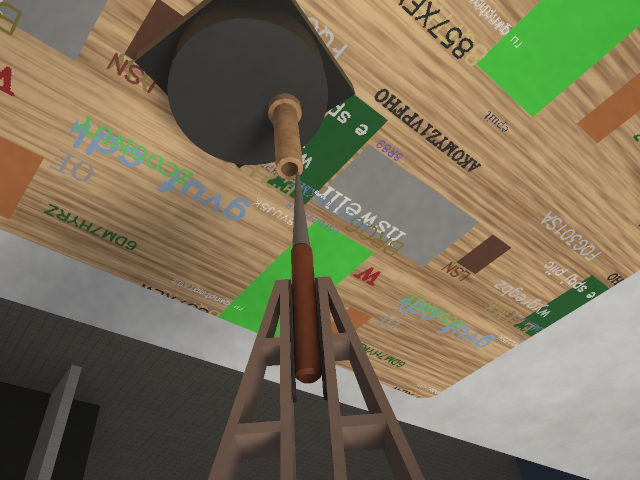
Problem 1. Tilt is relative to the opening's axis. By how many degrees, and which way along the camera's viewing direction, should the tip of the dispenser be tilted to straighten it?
2° away from the camera
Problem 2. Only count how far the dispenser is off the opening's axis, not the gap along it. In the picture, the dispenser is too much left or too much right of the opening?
Too much right
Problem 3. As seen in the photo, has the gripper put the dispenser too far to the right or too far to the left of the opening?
It has put it too far to the right.
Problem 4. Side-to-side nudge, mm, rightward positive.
-2.6 mm
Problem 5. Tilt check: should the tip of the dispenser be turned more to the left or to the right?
left
